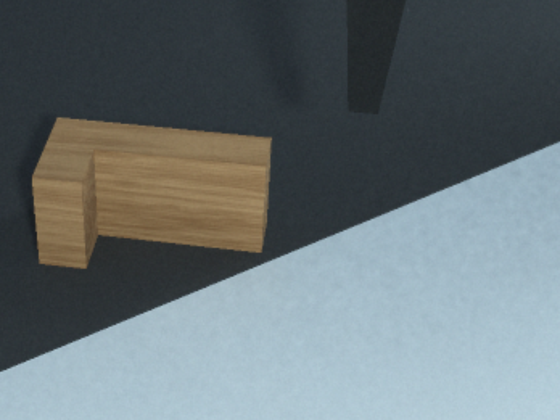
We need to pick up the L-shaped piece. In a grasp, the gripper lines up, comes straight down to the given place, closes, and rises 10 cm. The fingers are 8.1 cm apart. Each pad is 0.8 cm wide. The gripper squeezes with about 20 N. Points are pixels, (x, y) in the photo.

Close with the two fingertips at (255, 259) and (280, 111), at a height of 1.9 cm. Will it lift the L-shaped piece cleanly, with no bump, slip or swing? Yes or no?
Yes
